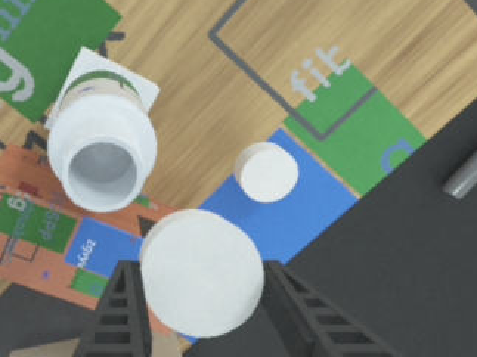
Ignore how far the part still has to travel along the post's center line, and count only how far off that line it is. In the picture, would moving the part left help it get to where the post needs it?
Yes
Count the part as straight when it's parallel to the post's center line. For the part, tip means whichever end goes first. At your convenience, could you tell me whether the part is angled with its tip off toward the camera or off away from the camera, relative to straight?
Away
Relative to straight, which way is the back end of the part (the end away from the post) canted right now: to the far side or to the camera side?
Camera side
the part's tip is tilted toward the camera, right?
no
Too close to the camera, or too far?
Too far.
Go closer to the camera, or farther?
Closer.
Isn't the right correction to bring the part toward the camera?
Yes
